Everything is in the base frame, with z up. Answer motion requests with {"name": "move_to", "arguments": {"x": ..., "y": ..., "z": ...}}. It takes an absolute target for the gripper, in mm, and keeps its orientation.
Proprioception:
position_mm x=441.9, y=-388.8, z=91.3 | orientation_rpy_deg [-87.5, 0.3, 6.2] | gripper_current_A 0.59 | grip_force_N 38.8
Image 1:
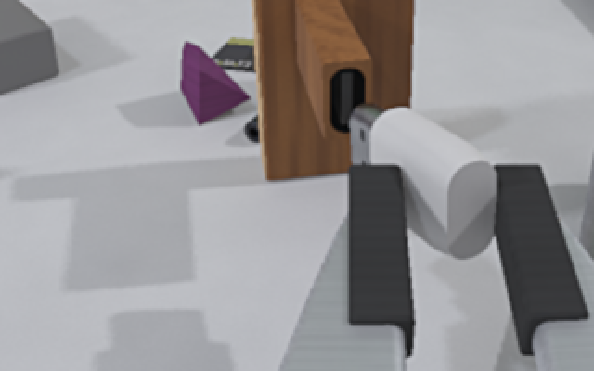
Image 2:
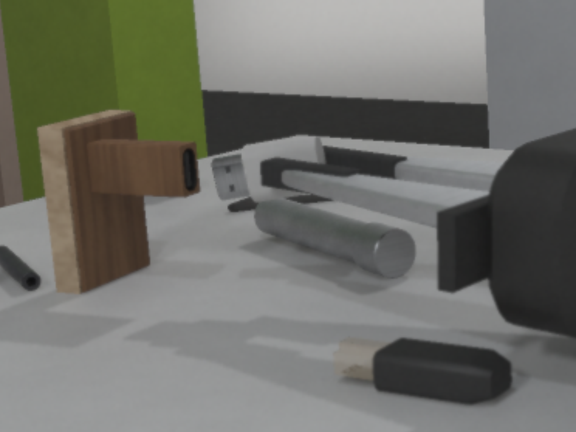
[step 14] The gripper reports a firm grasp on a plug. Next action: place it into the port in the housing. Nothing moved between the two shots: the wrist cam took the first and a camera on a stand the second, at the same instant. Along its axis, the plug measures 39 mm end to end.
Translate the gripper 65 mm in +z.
{"name": "move_to", "arguments": {"x": 441.9, "y": -388.8, "z": 156.3}}
